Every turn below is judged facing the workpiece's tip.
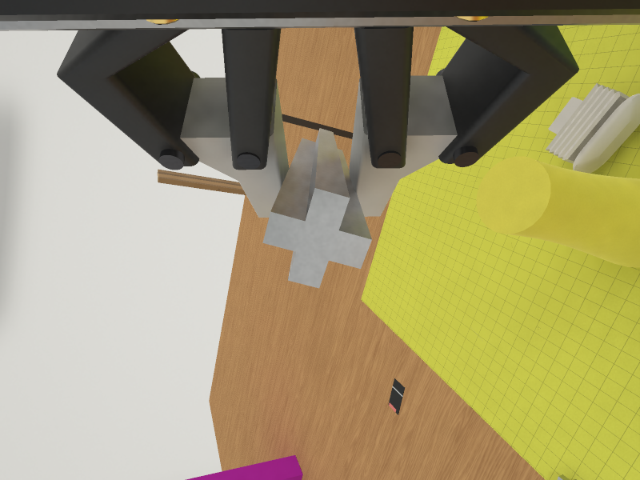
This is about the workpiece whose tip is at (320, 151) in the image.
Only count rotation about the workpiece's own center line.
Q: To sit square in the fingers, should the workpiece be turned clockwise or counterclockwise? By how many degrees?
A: clockwise, 17 degrees
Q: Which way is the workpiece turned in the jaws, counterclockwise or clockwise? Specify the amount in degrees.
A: counterclockwise, 17 degrees
